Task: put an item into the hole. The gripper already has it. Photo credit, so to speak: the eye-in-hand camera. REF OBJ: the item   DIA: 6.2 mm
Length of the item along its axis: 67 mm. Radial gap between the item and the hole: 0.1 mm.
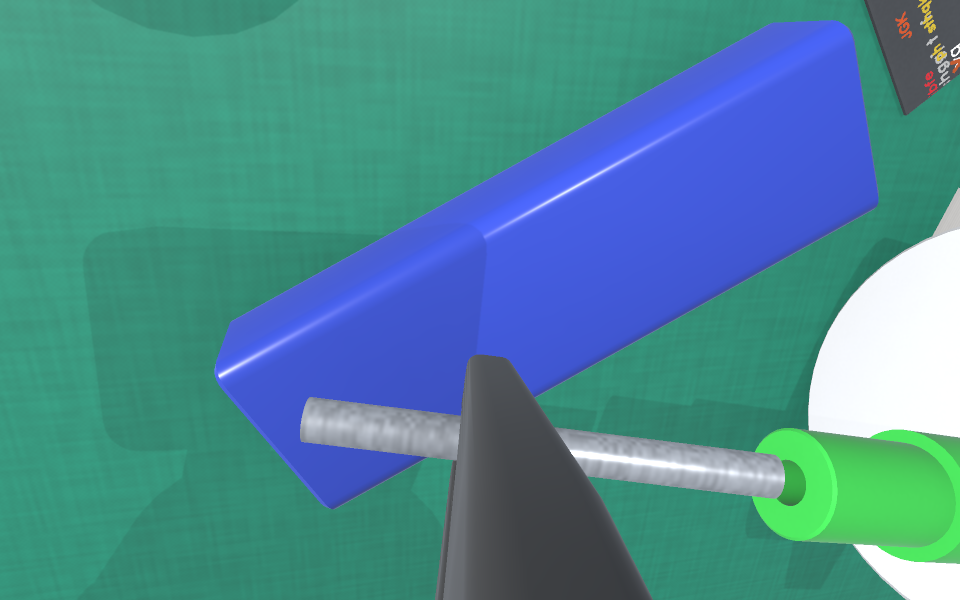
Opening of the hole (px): [787, 482]
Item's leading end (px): [772, 476]
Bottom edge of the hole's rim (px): [788, 505]
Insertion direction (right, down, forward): [0.94, 0.17, 0.30]
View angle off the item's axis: 60°
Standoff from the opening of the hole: 0.0024 m
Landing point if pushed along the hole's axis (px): [785, 477]
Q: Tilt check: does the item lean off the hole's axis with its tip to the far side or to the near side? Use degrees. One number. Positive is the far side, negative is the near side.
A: -15
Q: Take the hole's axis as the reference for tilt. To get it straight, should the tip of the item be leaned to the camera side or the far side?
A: Lean it 15° to the far side.
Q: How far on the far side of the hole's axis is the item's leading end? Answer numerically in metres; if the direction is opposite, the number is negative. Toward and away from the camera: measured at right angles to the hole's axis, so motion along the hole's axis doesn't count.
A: 0.0003
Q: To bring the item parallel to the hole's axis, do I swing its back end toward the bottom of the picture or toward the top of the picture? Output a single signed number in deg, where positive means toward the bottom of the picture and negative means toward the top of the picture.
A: 1
